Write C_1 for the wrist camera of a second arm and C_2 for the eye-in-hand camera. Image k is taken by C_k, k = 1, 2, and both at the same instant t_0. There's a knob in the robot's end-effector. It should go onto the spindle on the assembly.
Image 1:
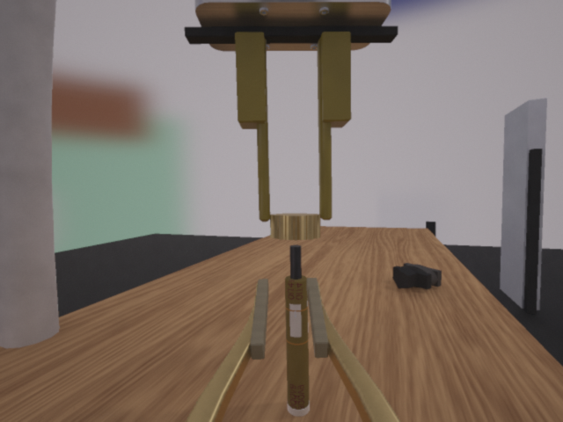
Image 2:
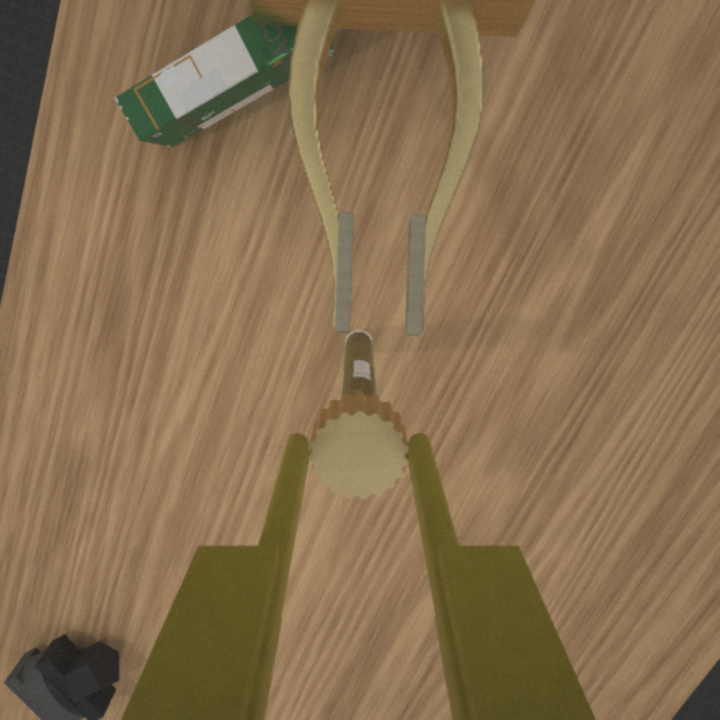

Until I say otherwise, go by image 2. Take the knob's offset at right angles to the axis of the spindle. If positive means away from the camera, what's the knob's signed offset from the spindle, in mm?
-1 mm
